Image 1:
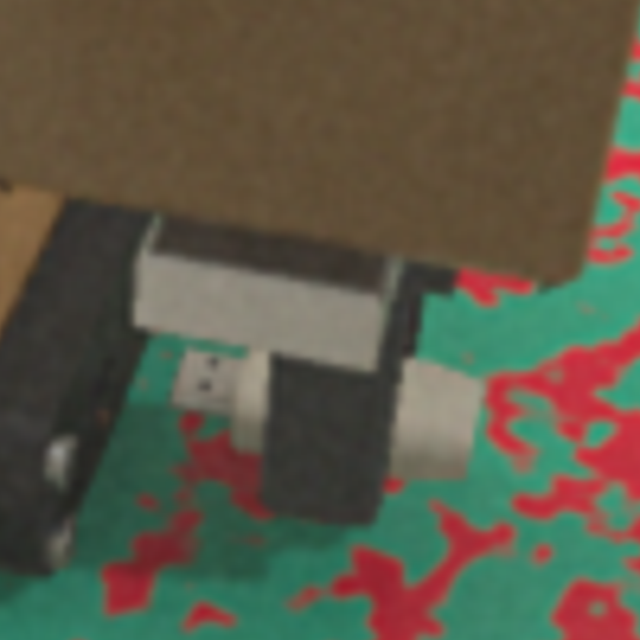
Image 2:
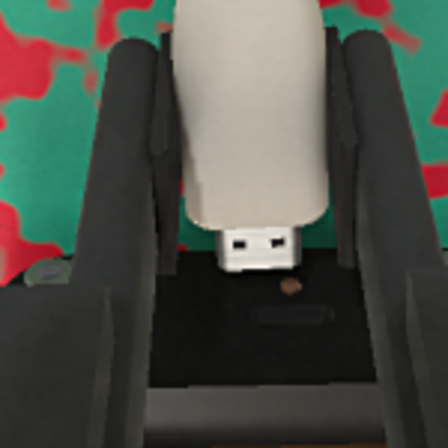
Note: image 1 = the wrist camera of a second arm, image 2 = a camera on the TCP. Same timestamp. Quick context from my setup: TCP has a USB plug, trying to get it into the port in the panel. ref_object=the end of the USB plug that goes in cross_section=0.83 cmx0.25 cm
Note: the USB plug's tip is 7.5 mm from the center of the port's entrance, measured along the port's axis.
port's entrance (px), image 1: [100, 386]
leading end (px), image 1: [177, 378]
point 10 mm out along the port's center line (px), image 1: [194, 404]
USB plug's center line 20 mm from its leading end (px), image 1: [366, 412]
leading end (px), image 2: [259, 262]
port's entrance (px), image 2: [290, 315]
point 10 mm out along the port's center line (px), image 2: [288, 237]
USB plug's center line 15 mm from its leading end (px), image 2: [253, 135]
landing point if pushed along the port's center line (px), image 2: [262, 320]
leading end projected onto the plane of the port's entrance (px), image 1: [107, 364]
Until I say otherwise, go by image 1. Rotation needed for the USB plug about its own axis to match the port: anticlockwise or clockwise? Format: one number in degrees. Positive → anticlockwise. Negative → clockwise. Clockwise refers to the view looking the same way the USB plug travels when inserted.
-2
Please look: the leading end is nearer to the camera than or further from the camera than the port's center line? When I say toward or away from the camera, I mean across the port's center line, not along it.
further
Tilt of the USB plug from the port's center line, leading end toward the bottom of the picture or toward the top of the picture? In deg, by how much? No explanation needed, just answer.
1° down
